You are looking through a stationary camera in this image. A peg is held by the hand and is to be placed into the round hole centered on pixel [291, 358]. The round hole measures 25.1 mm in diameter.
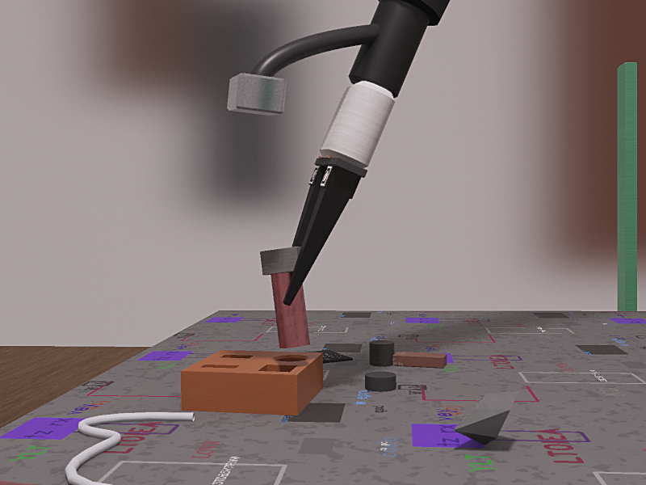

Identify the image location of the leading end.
(294, 346)

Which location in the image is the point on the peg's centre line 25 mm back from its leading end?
(290, 313)

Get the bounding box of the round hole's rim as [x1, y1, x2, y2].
[276, 355, 306, 361]

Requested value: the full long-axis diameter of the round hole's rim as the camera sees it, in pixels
31

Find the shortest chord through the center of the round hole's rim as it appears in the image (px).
6

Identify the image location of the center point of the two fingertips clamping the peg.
(283, 300)

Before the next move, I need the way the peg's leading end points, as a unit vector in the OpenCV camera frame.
[0.12, 0.99, -0.06]

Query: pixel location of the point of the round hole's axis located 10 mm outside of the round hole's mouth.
(291, 345)

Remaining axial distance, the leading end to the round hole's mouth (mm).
16 mm

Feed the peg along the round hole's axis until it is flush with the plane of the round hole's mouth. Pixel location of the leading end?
(295, 366)

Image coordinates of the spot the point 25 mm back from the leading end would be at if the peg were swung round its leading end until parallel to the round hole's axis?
(294, 313)

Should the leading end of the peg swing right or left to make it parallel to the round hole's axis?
Left

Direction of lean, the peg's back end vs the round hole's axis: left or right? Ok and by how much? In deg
6° left

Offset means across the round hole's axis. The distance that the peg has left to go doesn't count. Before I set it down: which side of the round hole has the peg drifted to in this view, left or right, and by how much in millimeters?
Right, 3 millimeters

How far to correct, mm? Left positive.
3 mm

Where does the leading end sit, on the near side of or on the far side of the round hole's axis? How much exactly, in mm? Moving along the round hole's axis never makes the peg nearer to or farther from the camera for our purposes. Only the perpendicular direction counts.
Can't tell exactly from this view: probably between 45 mm to the near side and 27 mm to the near side. A closer look or another angle would help.

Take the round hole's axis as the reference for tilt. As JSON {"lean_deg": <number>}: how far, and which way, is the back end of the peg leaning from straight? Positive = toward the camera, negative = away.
{"lean_deg": -5}

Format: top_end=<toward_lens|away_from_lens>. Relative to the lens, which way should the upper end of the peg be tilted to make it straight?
top_end=toward_lens
